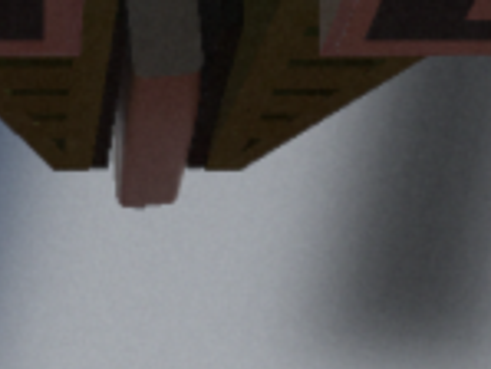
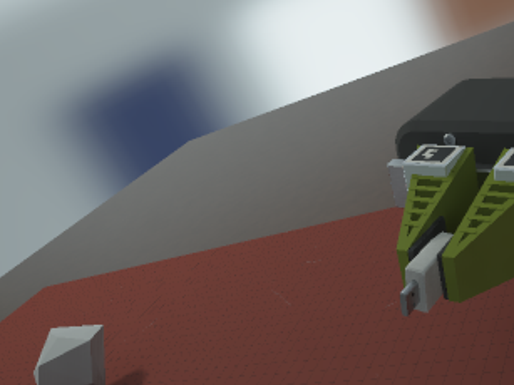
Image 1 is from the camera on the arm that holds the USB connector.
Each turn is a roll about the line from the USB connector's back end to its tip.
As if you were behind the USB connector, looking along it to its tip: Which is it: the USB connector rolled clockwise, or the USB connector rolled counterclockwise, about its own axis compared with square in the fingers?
counterclockwise

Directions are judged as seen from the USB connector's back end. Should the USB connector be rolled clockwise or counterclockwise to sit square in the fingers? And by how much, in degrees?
clockwise, 5°

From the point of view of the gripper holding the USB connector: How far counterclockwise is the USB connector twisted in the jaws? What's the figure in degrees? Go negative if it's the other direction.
5
